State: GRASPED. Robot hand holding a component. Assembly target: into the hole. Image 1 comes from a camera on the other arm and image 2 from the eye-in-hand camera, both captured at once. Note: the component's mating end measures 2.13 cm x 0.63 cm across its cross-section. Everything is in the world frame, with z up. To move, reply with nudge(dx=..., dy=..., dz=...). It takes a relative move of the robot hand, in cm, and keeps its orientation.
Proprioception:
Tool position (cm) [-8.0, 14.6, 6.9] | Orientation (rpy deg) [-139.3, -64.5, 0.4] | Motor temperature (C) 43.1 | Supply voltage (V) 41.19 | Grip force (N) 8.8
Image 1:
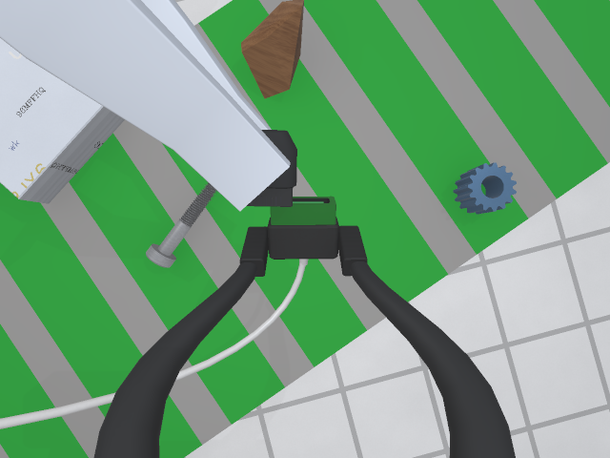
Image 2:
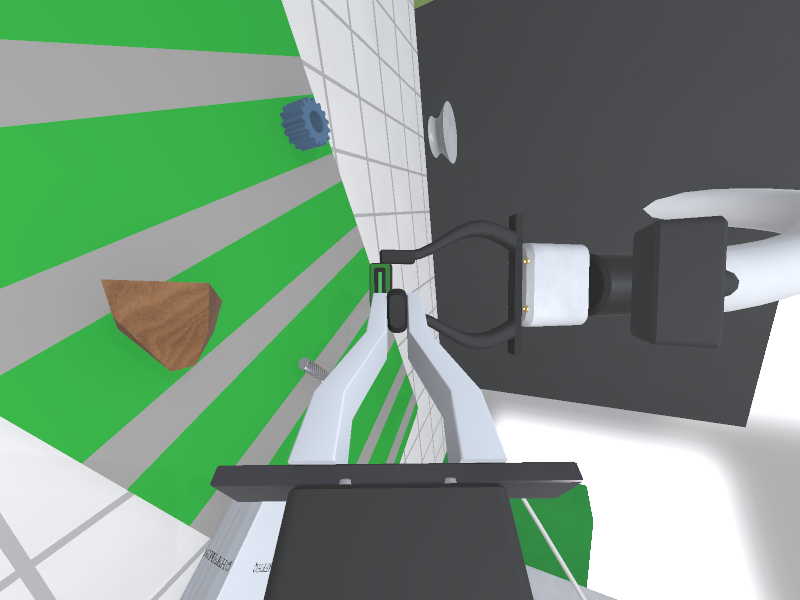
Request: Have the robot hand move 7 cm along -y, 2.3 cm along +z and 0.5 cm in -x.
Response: nudge(dx=-0.5, dy=-7.0, dz=2.3)
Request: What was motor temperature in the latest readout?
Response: 43.1 C
